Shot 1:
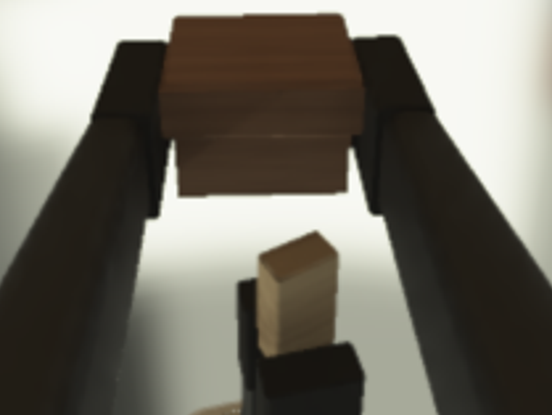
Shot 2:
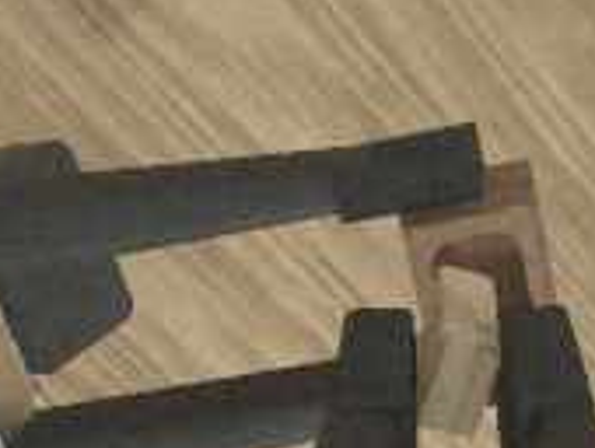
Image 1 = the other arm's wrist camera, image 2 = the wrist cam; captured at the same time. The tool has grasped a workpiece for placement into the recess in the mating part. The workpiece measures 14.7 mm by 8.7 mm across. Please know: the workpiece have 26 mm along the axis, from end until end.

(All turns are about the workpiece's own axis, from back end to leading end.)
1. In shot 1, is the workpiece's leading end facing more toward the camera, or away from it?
toward

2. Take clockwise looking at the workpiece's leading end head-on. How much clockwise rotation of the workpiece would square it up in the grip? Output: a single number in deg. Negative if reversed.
17
